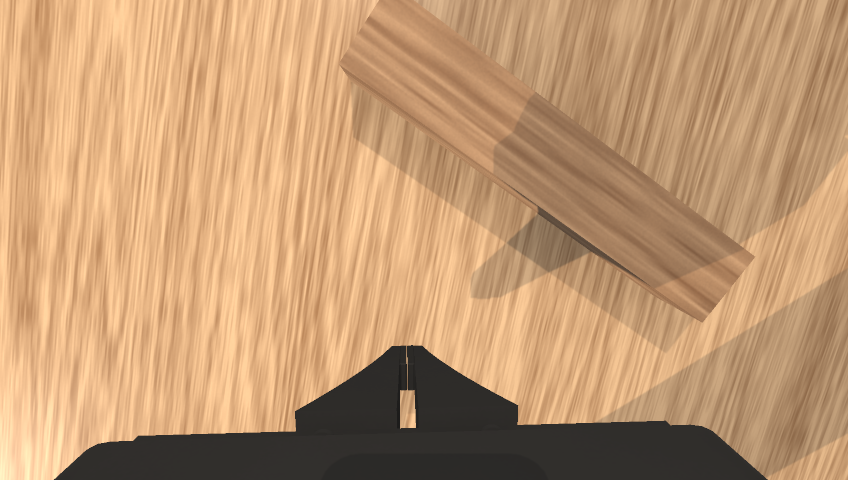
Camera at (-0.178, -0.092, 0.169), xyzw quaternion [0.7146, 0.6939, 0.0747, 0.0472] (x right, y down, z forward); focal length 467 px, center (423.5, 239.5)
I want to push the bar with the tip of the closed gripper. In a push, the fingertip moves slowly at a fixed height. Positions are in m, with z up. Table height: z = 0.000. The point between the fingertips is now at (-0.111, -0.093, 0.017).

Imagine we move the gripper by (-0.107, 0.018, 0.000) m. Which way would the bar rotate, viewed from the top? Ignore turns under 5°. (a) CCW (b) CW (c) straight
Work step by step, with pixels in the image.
The push goes from (406, 357) to (455, 26).
In the image, it goes mostly up.
The center of mass is at (543, 164).
The push's line passes left of the center of mass.
Pushing up, left of the center of mass, turns it clockwise.
Answer: b
